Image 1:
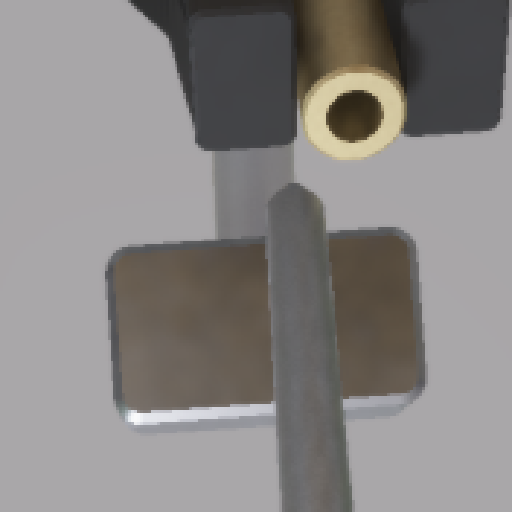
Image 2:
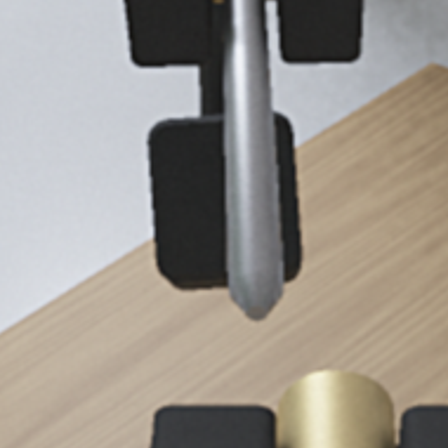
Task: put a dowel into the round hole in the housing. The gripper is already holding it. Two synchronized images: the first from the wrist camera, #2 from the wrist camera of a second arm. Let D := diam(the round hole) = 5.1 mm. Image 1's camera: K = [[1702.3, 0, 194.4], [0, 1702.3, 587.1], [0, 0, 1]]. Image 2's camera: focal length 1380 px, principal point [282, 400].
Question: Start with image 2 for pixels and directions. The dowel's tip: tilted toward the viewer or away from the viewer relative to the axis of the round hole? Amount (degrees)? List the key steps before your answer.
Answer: Tip at [257, 313]
30 mm back along its center line: [248, 109]
If it were straight, that would be at [261, 112]
The difference has a component of 3.9 px toward the viewer
At about 8.36 px/mm, that's 3.9 / 8.36 = 0.5 mm
Its tail end leans asin(0.5 / 30) = 1° that way, so its tip points away from the viewer
Final answer: 1 deg away
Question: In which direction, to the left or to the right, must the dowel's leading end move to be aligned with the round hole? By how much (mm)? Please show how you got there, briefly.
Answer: Tip at [257, 313], round hole at [335, 408]
Gap along the axis ≈ 11.8 mm
Pushed straight in, it lands at [255, 413]
Its miss has a component of 80.1 px to the left
Scale that way ≈ 12.5 px/mm
Offset = 80.1 / 12.5 = 6.4 mm
Final answer: 6.4 mm right
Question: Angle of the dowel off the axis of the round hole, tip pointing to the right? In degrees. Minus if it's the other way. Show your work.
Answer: Tip at [257, 313]
30 mm back along its center line: [248, 109]
If it were straight, that would be at [261, 112]
The difference has a component of 12.2 px to the left
At about 9.9 px/mm, that's 12.2 / 9.9 = 1.2 mm
Its tail end leans asin(1.2 / 30) = 2° that way, so its tip points to the right
Final answer: +2
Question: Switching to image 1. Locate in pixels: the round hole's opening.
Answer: [354, 116]
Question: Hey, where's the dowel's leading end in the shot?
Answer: [292, 192]
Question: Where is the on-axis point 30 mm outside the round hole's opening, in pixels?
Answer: [398, 328]
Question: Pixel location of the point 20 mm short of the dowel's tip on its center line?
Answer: [304, 347]
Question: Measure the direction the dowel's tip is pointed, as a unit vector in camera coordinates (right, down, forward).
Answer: [-0.01, -0.73, 0.68]
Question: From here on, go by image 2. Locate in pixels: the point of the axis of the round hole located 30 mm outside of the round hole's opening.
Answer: [327, 179]
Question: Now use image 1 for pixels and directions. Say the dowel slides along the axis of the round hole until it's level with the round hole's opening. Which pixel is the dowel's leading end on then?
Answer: [281, 116]
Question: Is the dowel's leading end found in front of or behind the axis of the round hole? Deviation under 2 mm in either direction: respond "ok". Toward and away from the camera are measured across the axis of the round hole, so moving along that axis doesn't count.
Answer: ok
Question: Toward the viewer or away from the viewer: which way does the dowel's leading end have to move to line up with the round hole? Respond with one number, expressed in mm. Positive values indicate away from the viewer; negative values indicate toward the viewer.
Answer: +1.5
